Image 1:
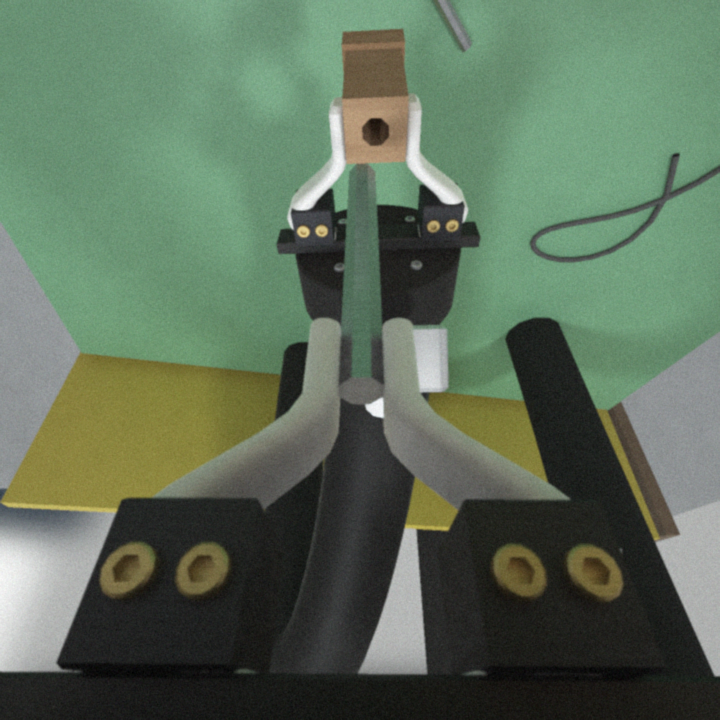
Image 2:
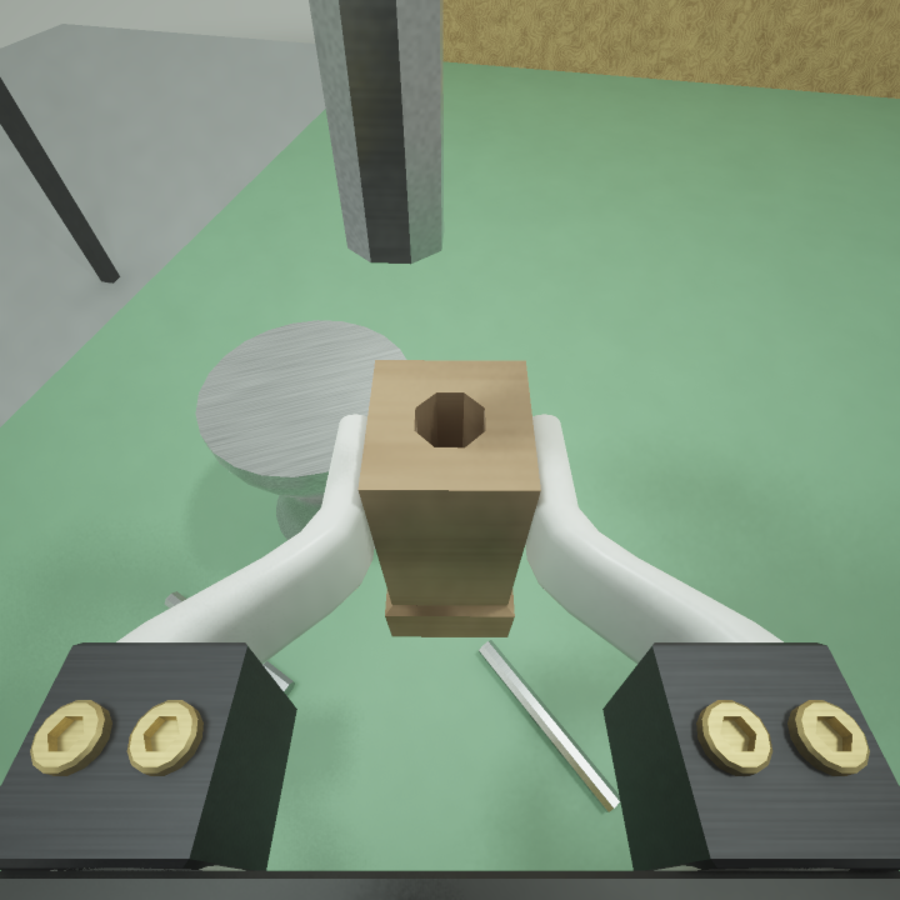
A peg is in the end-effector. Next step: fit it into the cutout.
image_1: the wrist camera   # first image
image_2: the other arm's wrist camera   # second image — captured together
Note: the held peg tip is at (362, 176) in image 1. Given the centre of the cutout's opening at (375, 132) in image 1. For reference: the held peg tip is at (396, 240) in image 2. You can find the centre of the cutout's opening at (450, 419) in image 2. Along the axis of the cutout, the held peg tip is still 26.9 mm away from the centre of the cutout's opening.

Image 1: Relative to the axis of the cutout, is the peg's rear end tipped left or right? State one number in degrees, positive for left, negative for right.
-0.2
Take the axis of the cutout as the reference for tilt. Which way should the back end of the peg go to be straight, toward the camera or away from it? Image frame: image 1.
Away from the camera, by 5.6°.
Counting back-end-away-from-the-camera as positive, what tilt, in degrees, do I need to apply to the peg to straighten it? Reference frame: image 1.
5.6 degrees
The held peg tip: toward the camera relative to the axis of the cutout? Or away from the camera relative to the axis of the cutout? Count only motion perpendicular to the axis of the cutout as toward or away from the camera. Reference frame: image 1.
Away
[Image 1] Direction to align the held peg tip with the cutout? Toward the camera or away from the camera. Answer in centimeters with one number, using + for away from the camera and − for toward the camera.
-0.1
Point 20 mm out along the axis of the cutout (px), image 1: (376, 161)
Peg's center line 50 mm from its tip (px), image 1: (361, 271)
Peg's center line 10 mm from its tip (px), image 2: (386, 111)
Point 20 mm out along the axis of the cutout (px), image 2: (449, 297)
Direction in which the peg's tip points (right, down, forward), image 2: [0.00, 0.66, 0.75]
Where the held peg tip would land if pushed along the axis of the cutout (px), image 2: (414, 424)
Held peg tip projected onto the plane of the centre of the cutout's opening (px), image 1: (362, 135)
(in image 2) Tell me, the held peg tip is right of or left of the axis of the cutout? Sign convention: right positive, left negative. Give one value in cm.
-0.5
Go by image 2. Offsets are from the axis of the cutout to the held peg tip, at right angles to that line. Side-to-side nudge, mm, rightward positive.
5 mm
